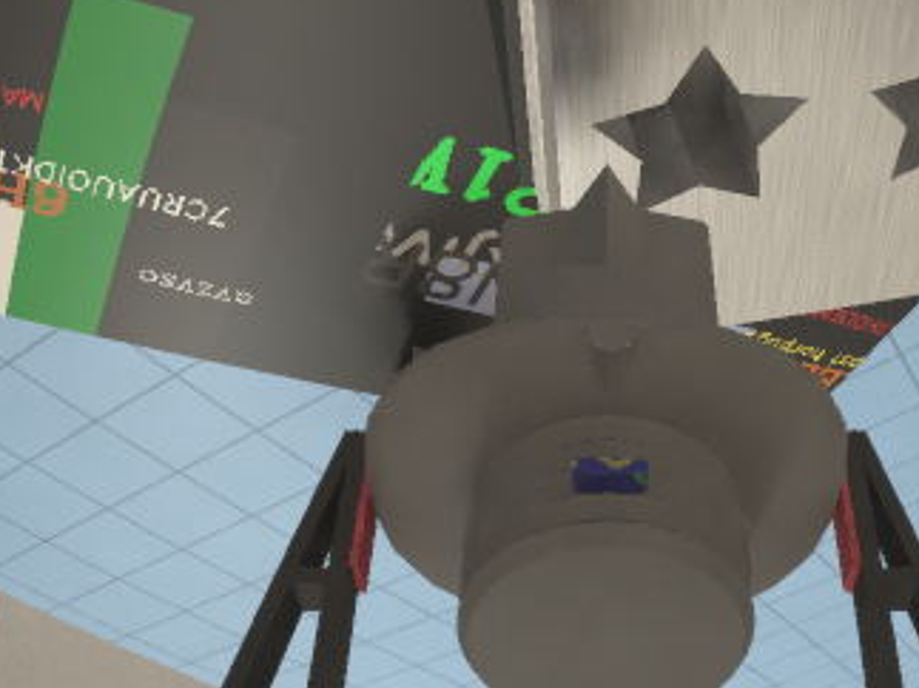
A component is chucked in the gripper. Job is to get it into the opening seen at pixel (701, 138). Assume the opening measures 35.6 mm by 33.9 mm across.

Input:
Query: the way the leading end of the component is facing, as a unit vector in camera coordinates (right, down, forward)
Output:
[0.00, -0.67, 0.74]
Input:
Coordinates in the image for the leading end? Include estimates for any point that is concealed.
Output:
(605, 242)
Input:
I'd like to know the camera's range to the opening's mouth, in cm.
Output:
17.9 cm
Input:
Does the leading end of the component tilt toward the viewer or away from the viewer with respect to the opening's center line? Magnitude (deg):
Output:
7° away
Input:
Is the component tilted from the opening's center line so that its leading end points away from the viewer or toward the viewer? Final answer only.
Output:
Away
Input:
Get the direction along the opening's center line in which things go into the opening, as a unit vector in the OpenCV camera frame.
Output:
[-0.18, -0.72, 0.68]
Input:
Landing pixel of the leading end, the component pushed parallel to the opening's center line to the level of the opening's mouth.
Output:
(582, 154)
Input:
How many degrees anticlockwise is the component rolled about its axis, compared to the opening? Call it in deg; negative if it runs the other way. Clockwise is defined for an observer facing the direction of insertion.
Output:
-3
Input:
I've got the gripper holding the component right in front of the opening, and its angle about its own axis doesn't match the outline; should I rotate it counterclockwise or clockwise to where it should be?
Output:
Rotate it 3° counterclockwise.
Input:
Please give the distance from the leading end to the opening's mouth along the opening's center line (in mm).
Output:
19.9
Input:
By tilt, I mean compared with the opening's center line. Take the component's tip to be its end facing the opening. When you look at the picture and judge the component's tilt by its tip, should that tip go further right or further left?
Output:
The tip should go further left.
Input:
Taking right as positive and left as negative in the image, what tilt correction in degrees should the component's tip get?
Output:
-9°
